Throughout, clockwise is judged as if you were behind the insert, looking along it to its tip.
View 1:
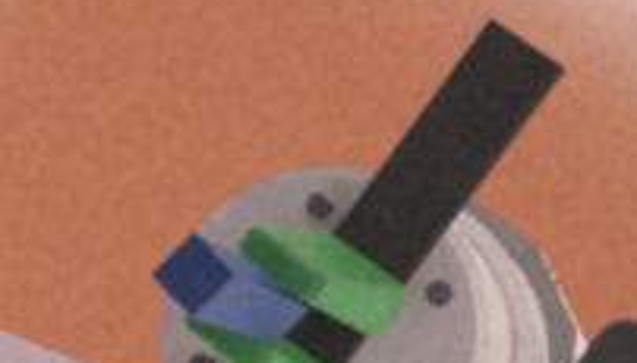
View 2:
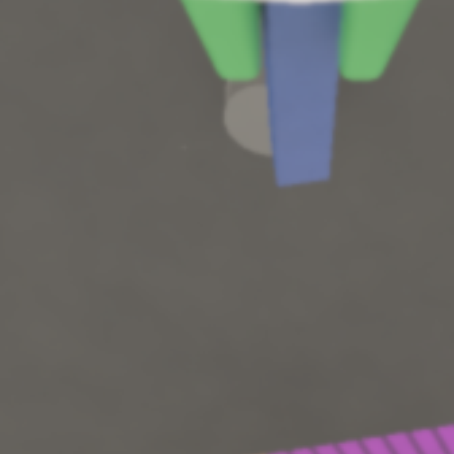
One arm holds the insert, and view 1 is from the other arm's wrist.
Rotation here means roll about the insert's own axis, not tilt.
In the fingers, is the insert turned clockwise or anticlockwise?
Anticlockwise
